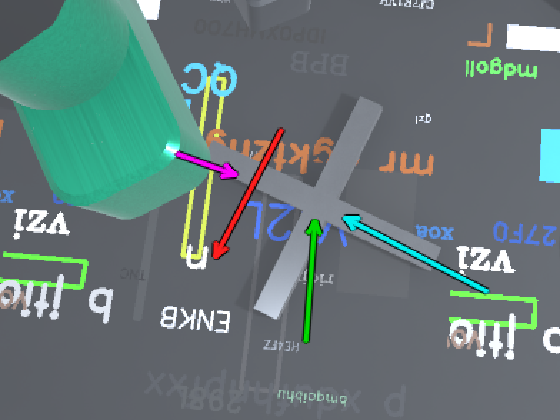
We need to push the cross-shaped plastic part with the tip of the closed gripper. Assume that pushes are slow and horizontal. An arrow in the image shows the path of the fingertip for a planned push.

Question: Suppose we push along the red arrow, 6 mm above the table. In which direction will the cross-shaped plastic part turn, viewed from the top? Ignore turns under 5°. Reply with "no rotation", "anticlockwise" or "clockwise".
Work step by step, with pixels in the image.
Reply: The push goes from [281, 130] to [215, 256].
In the image, it goes mostly down.
The center of mass is at [320, 205].
The push's line passes left of the center of mass.
Pushing down, left of the center of mass, turns it counterclockwise.
Answer: anticlockwise
